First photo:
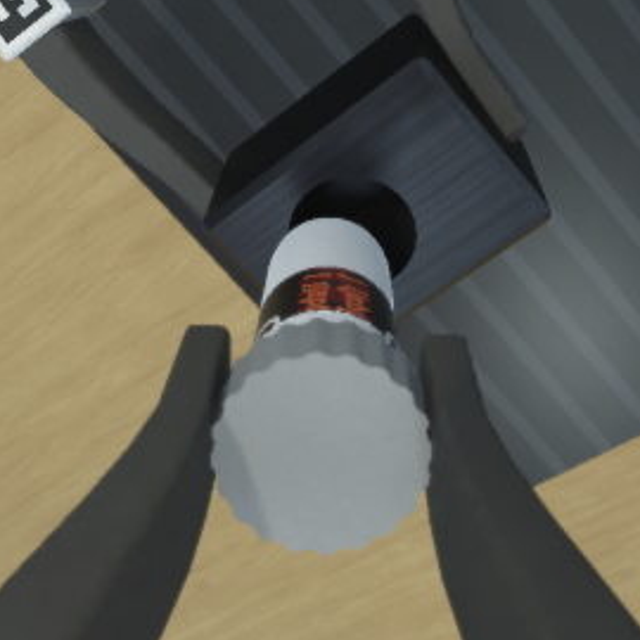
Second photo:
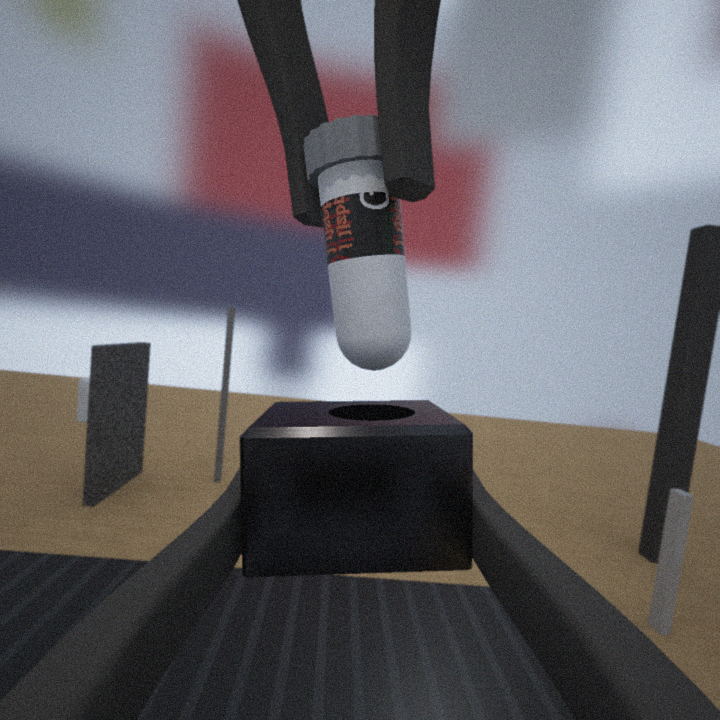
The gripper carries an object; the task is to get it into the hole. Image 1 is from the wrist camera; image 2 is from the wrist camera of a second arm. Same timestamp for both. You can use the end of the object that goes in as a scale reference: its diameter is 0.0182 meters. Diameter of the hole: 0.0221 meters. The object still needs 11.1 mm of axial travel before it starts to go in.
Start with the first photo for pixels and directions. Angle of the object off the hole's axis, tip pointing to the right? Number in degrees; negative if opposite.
-1
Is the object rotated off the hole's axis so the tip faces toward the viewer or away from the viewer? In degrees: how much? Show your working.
If it were straight, the object would be seen about 30° from end-on
It's seen about 22° from end-on
Its tail end leans 30 - 22 = 8° toward the viewer, so its tip points away from the viewer
So: 8° away
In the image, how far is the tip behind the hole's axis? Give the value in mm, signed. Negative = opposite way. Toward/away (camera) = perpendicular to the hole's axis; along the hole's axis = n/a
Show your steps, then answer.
The first photo: tip at [329, 256], hole at [352, 235]
The second photo: tip at [377, 369], hole at [371, 411]
Let g be the gap along the axis, d the offset away from the first photo's camera, and s the offset to the right in the first photo
s ≈ -3.5 mm
In the first photo it looks 3.4 mm out along the axis: 0.47 g + 0.88 d + 0.02 s = 3.4
In the second photo it looks 10.2 mm out along the axis: 0.98 g + 0.15 d + 0.12 s = 10.2
Solving: g = 11.1 mm, d = -2.0 mm
So: -2.0
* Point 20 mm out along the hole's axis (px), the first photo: [349, 299]
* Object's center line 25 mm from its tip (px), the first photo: [326, 328]
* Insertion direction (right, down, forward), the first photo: [0.03, -0.32, 0.95]
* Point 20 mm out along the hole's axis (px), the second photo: [371, 333]
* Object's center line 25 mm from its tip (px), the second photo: [366, 265]
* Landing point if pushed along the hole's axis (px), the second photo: [377, 414]
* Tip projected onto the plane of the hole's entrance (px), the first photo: [333, 223]
